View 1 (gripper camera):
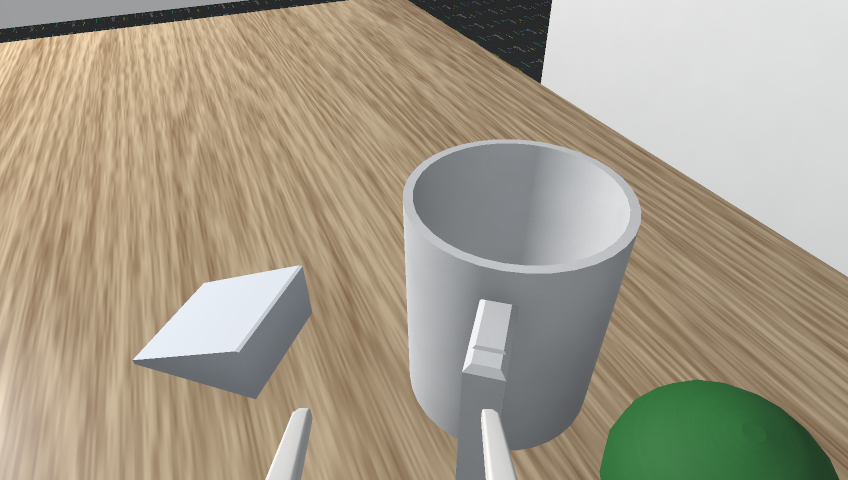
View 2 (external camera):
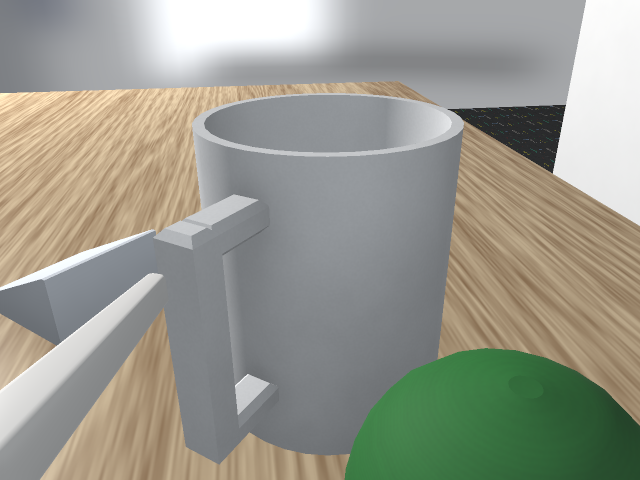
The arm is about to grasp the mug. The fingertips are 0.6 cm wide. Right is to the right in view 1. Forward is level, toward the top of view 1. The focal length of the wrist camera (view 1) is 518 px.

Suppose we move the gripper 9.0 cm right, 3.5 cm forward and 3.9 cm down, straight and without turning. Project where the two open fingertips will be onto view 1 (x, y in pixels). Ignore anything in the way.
[591, 388] and [715, 388]

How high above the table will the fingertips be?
4.0 cm

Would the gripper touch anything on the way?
Yes
